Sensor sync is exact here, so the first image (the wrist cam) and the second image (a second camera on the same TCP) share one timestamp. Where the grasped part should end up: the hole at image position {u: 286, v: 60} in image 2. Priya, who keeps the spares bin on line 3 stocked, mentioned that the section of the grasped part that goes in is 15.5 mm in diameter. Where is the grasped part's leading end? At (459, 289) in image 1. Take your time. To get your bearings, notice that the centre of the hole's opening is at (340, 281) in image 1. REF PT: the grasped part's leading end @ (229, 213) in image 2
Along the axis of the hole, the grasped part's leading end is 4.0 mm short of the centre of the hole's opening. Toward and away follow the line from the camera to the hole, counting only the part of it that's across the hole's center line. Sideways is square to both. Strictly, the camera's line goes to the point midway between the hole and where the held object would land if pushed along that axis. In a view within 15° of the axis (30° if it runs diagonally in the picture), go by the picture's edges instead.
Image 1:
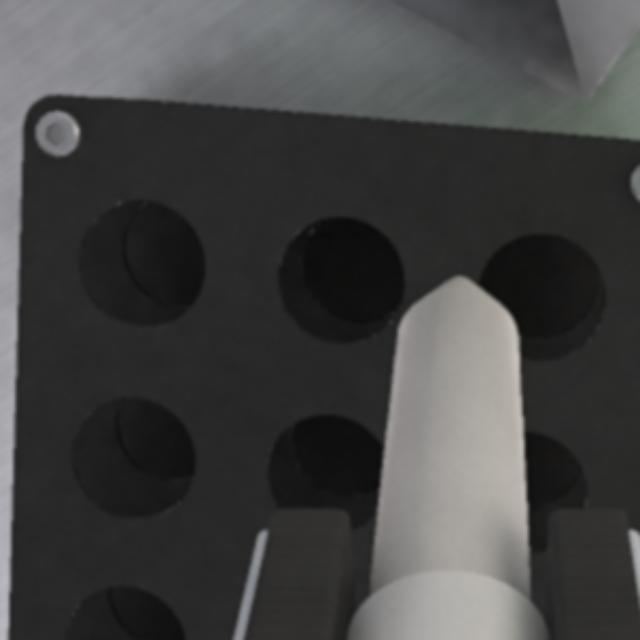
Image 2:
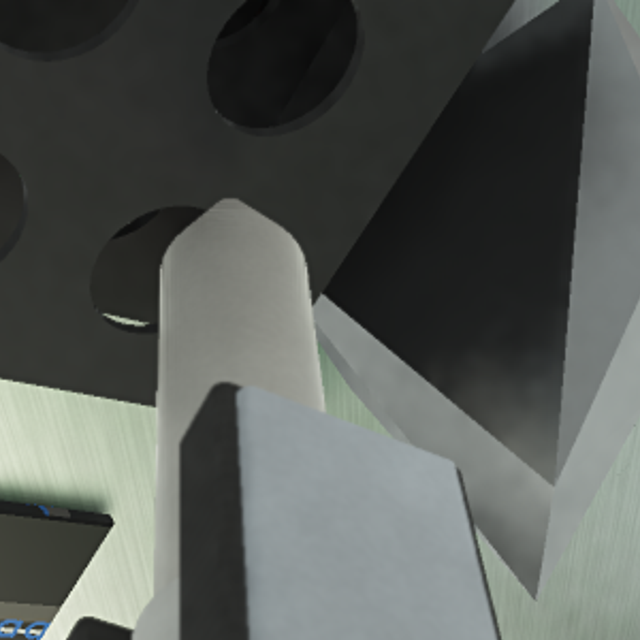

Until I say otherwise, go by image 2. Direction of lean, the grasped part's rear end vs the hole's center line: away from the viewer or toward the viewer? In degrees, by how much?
toward, 17 deg
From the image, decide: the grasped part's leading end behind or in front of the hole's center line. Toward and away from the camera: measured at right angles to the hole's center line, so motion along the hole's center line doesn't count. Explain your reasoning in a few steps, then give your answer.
Tip at (229, 213), hole at (286, 60)
Gap along the axis ≈ 4.0 mm
Pushed straight in, it lands at (216, 193)
Its miss has a component of 61.9 px away from the viewer
Scale that way ≈ 7.06 px/mm
Offset = 61.9 / 7.06 = 8.8 mm
=> behind
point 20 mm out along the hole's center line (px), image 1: (317, 301)
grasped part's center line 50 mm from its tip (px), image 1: (452, 525)
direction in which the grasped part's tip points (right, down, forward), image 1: [0.00, -0.49, 0.87]
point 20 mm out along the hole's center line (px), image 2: (367, 161)
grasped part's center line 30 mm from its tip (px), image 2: (238, 366)
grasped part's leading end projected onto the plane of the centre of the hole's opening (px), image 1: (460, 285)
